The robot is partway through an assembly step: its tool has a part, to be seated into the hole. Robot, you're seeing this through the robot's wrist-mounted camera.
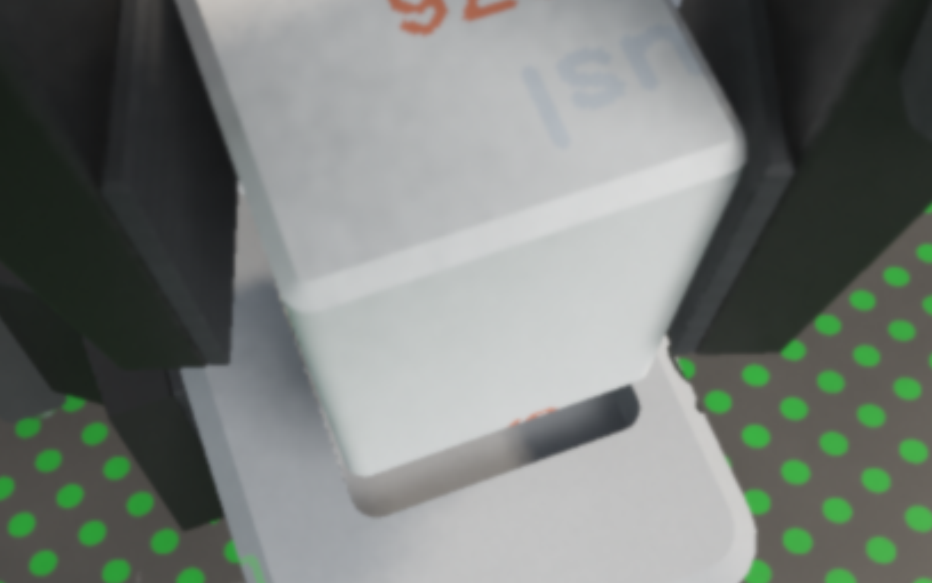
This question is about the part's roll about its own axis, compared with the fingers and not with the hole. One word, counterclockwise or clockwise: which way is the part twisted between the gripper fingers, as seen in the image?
counterclockwise
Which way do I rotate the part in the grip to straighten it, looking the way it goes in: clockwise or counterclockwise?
clockwise
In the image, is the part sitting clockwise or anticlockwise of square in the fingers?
anticlockwise
